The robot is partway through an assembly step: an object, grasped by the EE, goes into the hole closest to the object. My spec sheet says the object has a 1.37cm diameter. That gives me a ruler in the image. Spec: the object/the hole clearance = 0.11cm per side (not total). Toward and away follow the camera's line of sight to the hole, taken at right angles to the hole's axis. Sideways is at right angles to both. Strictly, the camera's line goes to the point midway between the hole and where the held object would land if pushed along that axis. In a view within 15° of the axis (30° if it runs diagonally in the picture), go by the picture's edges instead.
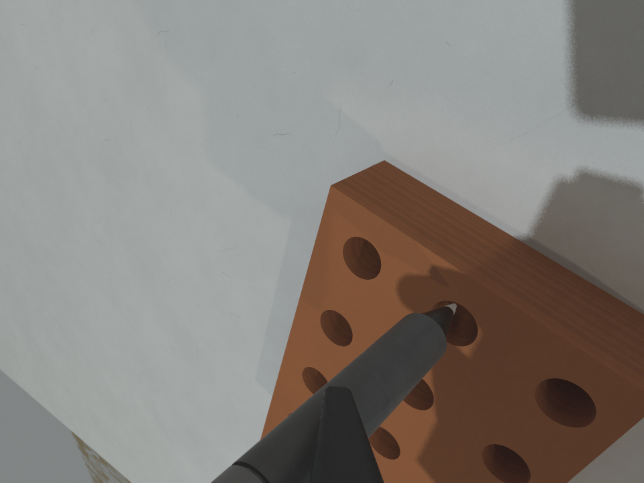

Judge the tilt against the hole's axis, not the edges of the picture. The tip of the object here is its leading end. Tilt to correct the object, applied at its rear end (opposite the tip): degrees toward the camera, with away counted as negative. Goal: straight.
-5°
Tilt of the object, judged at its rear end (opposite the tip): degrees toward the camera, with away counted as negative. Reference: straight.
5°
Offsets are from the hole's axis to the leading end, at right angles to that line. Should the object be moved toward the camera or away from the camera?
away from the camera
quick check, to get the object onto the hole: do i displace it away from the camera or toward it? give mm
away from the camera, 10.2 mm
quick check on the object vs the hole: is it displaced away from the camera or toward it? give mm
toward the camera, 10.2 mm
